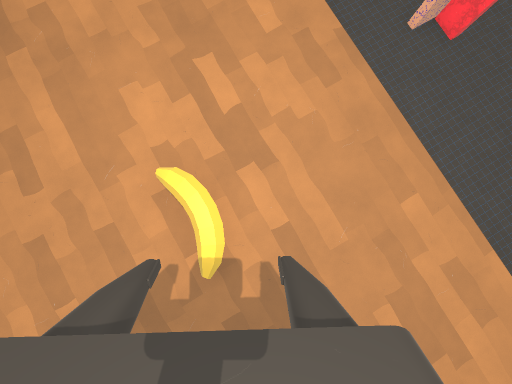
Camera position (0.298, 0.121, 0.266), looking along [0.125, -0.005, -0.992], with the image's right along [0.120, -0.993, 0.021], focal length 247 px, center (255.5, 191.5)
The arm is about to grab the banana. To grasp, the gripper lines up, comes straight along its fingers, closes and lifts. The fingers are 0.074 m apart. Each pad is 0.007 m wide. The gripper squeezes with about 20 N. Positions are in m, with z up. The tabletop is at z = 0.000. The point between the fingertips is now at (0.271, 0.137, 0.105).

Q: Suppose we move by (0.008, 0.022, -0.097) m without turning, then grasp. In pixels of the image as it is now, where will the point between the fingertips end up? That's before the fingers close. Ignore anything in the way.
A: (211, 236)

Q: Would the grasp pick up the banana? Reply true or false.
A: true

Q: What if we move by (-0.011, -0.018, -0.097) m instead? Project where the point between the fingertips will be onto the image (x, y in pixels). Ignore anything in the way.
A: (247, 259)

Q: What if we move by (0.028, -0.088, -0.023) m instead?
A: (346, 231)
